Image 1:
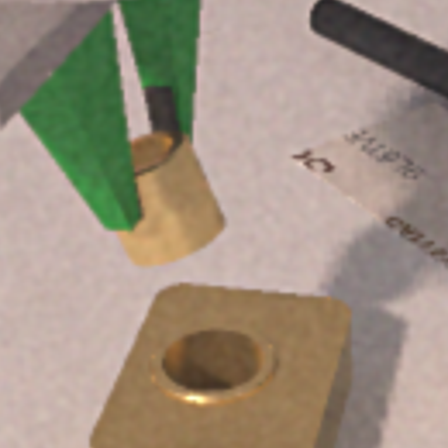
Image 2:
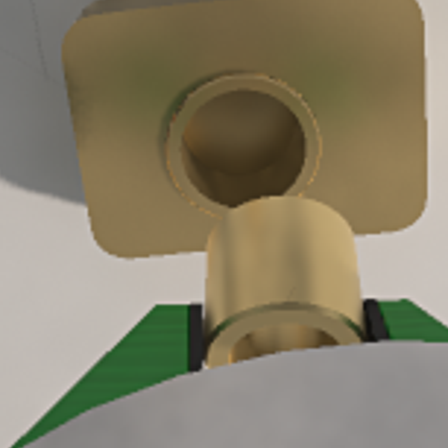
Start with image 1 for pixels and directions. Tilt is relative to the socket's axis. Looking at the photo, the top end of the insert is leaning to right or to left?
left

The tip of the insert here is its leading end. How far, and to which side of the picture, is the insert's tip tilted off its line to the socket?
17.5° to the right

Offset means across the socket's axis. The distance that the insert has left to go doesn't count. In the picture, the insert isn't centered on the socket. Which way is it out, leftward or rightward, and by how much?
Leftward, 4 mm

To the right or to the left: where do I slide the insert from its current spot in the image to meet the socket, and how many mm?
To the right, 4 mm

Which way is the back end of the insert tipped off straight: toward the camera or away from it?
The back end is tipped away from the camera.

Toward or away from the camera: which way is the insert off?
Toward the camera

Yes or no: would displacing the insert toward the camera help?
No

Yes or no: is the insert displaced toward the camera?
Yes
